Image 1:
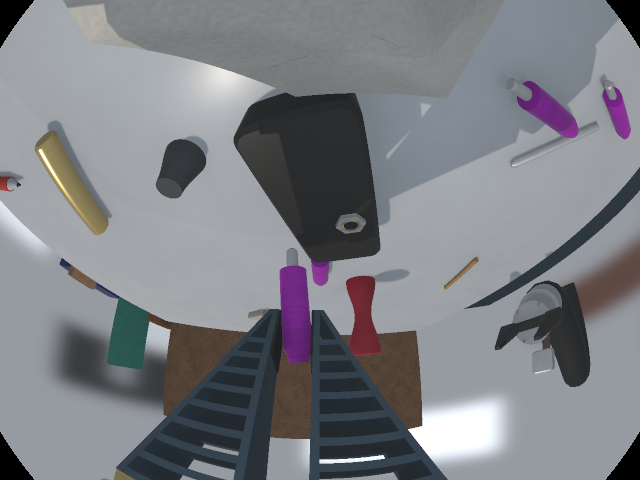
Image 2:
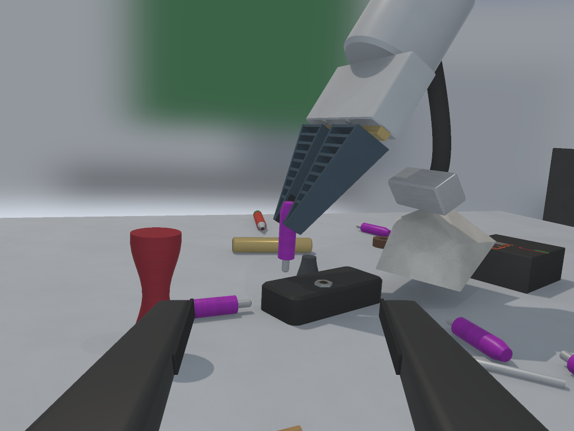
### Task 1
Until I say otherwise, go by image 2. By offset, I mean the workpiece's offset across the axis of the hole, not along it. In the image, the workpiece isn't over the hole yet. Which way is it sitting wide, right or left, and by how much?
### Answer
Left, 28 mm

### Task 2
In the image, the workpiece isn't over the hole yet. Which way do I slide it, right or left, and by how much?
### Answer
Right, 28 mm

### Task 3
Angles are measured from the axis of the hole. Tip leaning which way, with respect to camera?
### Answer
Away from the camera.

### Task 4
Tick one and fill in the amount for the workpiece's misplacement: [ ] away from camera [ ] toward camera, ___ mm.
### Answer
Away from camera, 16 mm

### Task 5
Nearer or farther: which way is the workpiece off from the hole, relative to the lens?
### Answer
Farther

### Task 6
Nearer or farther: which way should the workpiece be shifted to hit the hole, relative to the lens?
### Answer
Nearer
